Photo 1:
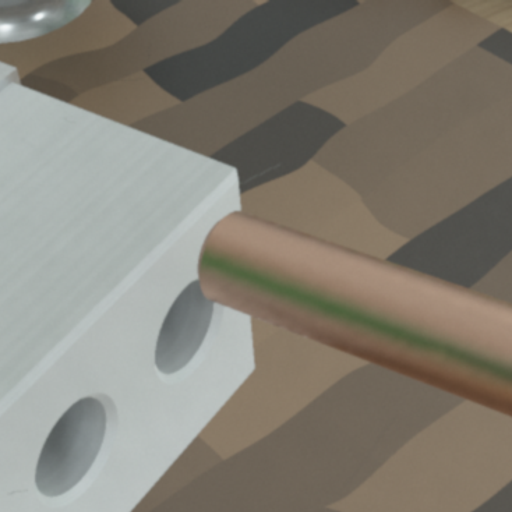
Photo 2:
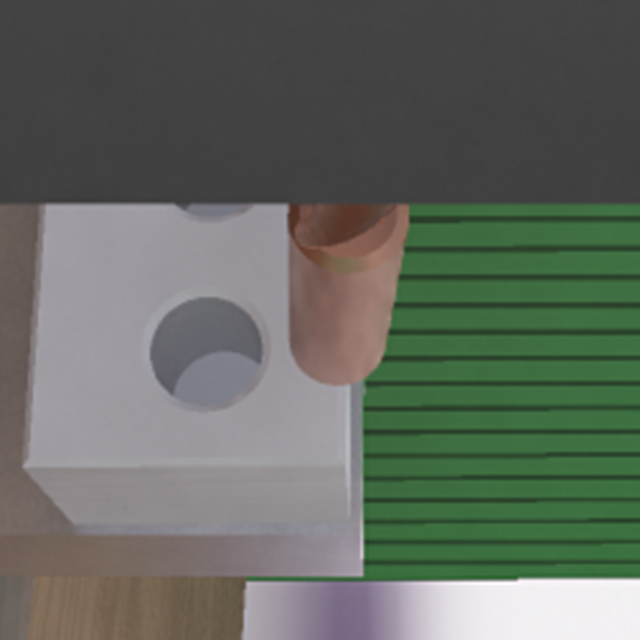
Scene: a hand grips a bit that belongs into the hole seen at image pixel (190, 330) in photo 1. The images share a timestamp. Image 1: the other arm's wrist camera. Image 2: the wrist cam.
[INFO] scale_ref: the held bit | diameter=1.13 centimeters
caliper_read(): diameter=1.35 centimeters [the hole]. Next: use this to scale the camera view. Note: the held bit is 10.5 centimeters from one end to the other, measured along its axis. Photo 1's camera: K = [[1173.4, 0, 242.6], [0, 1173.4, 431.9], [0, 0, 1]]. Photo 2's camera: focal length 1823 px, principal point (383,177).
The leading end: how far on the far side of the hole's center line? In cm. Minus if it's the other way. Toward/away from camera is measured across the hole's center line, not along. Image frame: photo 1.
-1.21
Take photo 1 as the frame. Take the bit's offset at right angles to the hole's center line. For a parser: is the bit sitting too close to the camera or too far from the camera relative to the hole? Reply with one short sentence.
It is too close to the camera.
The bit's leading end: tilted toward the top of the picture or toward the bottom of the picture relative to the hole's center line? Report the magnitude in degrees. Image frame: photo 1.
down, 2.5 deg
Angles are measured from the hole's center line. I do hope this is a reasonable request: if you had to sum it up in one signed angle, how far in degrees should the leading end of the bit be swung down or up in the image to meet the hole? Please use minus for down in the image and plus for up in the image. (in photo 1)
+2.5°
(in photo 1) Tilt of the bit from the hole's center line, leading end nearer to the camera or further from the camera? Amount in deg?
further, 1.4 deg
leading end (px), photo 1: (219,253)
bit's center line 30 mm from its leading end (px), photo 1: (444,335)
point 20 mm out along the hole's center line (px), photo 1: (318,389)
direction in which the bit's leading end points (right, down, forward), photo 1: [-0.83, -0.36, 0.42]
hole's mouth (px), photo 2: (205,348)
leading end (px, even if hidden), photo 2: (337,340)
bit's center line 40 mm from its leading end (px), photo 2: (346,235)
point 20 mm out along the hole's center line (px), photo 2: (189,299)
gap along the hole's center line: 0.58 cm
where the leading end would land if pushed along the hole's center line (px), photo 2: (338,353)
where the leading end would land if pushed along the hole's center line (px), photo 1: (180,237)
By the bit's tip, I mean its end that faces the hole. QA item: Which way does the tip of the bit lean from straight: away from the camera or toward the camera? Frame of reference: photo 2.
The tip leans 1.6° away from the camera.
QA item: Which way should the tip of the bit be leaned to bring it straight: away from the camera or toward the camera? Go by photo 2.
The tip should be leaned 1.6° toward the camera.
